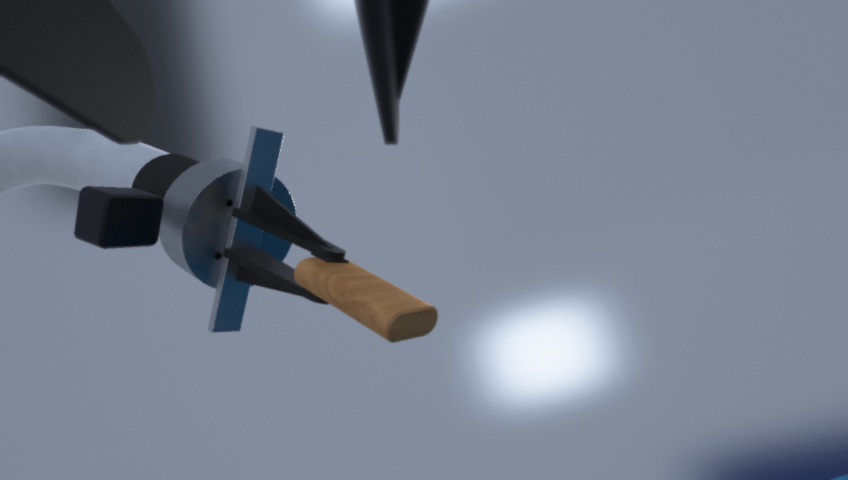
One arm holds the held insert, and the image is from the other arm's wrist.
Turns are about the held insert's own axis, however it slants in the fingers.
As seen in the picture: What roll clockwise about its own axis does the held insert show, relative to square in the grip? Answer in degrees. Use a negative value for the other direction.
-6
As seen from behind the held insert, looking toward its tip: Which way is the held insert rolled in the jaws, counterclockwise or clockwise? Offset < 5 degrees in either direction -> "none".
clockwise
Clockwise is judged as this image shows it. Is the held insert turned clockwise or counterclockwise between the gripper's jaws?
counterclockwise
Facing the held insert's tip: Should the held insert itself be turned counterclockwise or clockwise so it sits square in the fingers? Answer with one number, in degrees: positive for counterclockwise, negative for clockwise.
-6
